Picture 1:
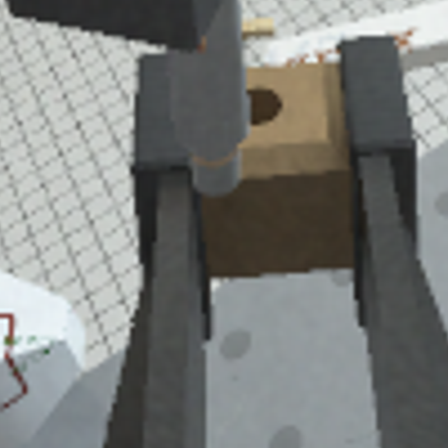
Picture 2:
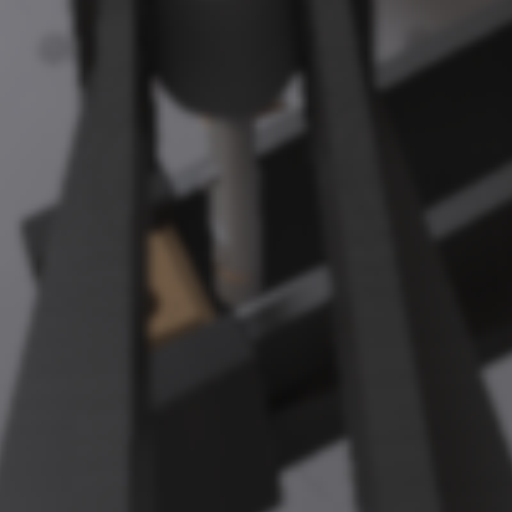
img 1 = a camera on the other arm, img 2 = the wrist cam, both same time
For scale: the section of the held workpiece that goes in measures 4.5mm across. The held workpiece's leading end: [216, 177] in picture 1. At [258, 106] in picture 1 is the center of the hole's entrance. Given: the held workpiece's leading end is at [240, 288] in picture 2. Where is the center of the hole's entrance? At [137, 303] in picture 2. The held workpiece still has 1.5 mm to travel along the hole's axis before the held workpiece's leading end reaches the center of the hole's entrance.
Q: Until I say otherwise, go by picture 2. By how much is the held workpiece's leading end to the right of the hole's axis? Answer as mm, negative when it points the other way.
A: 11
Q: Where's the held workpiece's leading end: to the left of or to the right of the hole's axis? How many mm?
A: 11 mm right
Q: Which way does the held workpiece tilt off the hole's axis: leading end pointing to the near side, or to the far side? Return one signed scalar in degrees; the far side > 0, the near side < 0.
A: 0
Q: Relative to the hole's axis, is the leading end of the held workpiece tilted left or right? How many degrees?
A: 0 degrees
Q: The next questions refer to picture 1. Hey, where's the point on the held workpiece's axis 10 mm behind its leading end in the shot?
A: [209, 98]
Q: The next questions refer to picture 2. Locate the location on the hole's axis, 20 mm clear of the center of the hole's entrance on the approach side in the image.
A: [124, 158]
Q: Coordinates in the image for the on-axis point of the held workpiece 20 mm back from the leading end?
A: [231, 141]
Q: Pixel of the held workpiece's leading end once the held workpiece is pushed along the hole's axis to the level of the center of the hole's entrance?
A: [241, 298]
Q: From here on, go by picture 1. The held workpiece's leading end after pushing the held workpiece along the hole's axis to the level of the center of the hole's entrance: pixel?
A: [217, 188]
